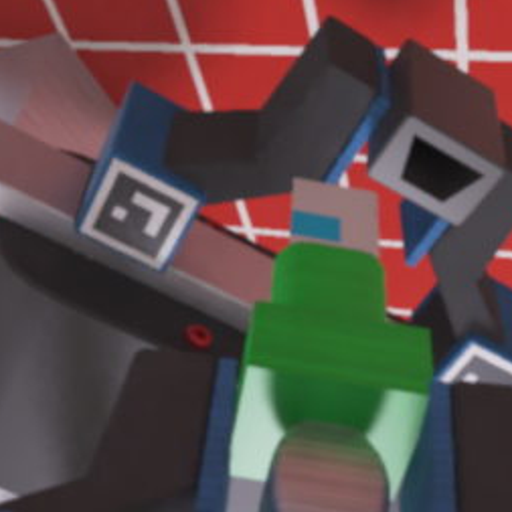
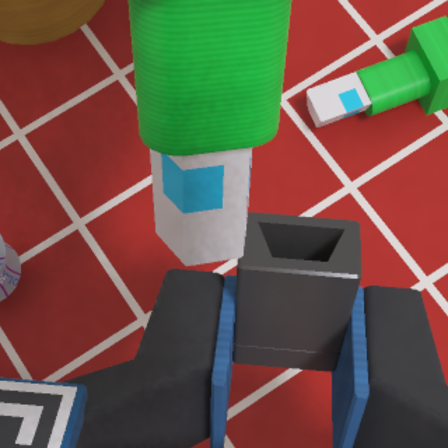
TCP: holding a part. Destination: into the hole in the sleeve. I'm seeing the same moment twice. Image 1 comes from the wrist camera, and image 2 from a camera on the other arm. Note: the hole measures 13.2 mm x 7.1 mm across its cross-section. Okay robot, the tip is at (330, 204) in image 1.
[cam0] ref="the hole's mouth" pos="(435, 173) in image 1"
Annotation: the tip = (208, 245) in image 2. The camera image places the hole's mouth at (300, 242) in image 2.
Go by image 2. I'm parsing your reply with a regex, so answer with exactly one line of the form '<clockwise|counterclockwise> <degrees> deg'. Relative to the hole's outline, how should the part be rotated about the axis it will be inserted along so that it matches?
clockwise 19.7 deg
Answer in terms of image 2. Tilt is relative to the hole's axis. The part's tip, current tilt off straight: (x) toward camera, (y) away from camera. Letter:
x
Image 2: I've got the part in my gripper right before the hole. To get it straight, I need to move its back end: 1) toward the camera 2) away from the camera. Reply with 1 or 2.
1
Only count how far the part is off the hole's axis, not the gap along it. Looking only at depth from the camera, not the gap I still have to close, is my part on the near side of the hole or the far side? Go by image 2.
It's on the near side.
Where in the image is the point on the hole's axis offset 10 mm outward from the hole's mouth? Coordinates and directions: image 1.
(437, 211)
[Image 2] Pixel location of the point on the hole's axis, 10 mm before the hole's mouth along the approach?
(309, 188)
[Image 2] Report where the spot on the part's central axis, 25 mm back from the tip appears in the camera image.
(210, 61)
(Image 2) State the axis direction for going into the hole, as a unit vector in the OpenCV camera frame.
[-0.04, 0.56, 0.83]
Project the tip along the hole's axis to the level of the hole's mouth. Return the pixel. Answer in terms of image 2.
(208, 280)
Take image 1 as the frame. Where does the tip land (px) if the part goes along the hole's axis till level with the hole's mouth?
(332, 179)
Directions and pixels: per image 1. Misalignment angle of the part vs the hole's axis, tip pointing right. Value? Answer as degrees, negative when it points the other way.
-1.4
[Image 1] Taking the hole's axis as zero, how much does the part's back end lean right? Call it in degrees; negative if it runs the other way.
1.4
